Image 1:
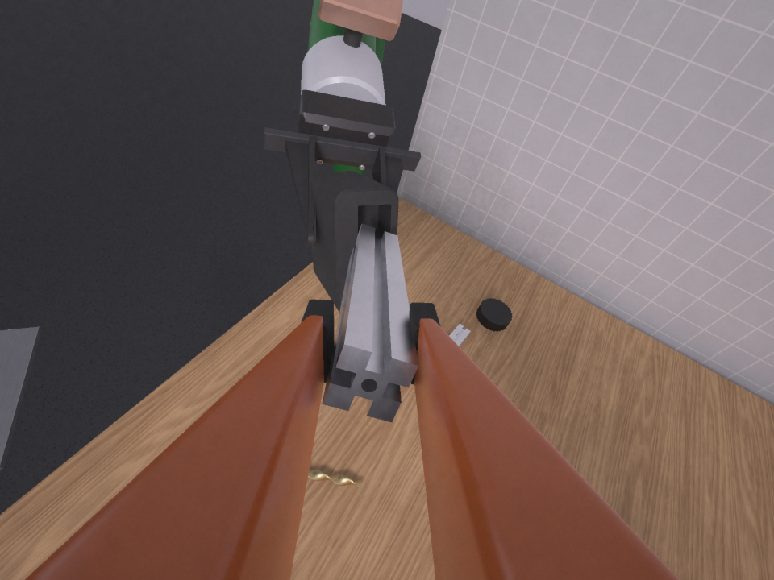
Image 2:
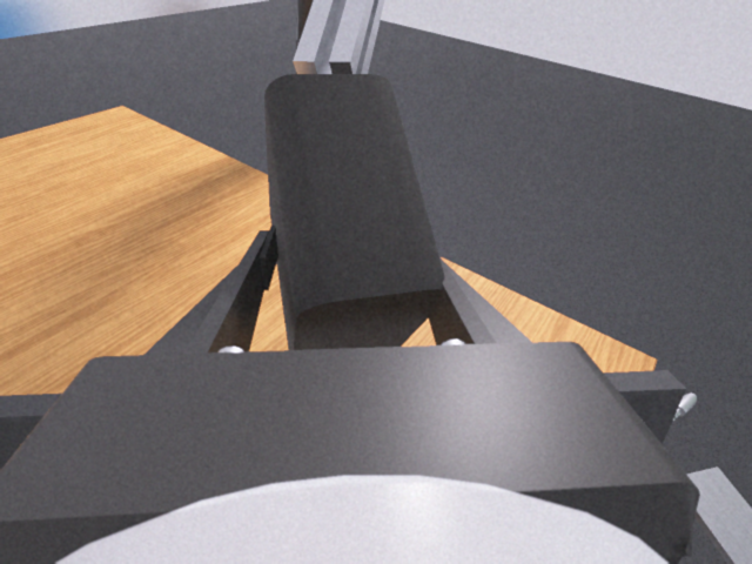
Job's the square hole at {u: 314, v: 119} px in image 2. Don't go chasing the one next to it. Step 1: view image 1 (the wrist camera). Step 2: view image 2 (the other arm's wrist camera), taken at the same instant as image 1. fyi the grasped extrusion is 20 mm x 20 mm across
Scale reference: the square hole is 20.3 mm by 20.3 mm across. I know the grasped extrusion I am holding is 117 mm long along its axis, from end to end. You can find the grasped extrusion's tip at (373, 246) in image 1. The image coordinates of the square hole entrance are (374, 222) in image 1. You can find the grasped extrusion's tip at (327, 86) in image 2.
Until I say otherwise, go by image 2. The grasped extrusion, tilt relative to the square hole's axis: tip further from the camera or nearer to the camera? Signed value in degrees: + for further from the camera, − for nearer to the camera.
-5
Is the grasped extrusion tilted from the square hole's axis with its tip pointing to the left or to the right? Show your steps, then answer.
Tip at (327, 86)
30 mm back along its center line: (343, 29)
If it were straight, that would be at (314, 25)
The difference has a component of 27.5 px to the right
At about 2.63 px/mm, that's 27.5 / 2.63 = 10.5 mm
Its rear end leans asin(10.5 / 30) = 20° that way, so its tip points to the left
Answer: left
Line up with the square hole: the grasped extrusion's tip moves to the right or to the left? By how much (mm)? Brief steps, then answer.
Tip at (327, 86), square hole at (314, 119)
Gap along the axis ≈ 21.4 mm
Pushed straight in, it lands at (338, 134)
Its miss has a component of 20.0 px to the right
Scale that way ≈ 3.05 px/mm
Offset = 20.0 / 3.05 = 6.6 mm
Answer: left, 6.6 mm
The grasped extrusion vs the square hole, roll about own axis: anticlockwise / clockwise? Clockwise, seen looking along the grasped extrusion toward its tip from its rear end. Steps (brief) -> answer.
Across its tip, its midline runs from (300, 85) to (355, 86)
Matched to the square hole, that would run from (299, 78) to (355, 93)
So it's rolled about 18° clockwise
Answer: clockwise
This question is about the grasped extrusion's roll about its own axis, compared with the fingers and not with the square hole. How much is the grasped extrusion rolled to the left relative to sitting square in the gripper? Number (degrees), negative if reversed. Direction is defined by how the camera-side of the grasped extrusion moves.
17
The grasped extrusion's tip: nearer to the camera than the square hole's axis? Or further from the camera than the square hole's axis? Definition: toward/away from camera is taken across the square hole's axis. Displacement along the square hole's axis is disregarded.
further
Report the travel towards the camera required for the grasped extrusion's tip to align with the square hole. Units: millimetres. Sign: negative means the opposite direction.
9.0
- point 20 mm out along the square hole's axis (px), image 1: (387, 231)
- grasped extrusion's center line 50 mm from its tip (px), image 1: (372, 284)
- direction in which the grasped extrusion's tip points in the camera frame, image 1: [-0.02, -0.41, 0.91]
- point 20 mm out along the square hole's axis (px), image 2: (305, 72)
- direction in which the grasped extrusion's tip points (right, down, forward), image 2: [-0.16, 0.90, -0.41]
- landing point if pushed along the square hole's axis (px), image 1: (360, 235)
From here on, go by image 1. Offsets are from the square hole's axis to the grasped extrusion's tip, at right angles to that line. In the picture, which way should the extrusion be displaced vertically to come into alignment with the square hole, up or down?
Up
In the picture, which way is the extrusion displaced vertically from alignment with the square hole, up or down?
Down
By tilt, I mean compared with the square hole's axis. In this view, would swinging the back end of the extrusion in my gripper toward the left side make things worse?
Yes
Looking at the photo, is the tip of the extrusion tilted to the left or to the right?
To the right.
